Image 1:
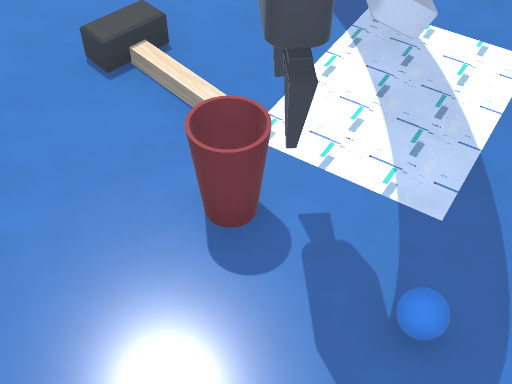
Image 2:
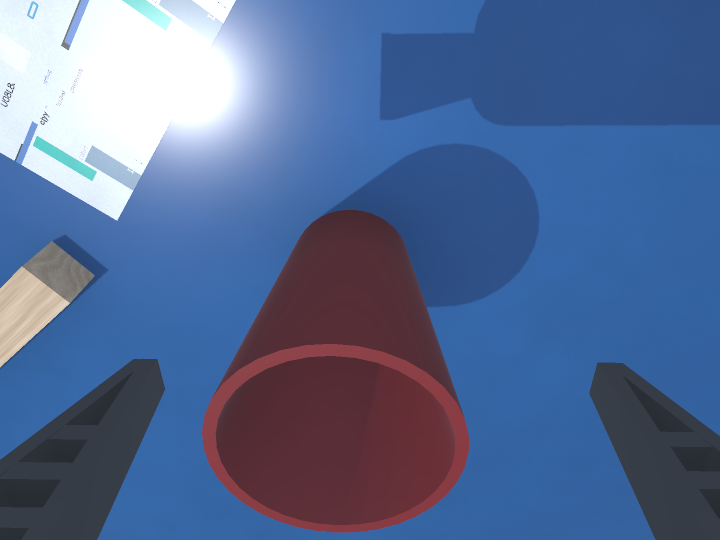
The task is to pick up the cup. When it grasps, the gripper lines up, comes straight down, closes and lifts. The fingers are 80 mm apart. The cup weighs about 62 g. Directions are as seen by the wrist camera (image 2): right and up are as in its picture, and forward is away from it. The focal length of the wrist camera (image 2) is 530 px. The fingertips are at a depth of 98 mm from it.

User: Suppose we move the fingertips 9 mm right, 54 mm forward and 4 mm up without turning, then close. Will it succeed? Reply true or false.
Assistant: false

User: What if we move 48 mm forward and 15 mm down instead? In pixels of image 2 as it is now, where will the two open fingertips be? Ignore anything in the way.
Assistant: (226, 394) and (515, 397)

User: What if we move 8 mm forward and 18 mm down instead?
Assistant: (175, 455) and (576, 461)

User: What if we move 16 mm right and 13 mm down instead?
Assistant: (246, 444) and (679, 449)

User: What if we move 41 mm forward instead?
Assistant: (219, 344) and (524, 346)

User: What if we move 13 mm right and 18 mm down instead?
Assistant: (230, 468) and (663, 474)

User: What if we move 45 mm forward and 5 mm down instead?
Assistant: (223, 361) and (519, 363)

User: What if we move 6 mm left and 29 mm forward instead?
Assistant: (181, 350) and (515, 353)
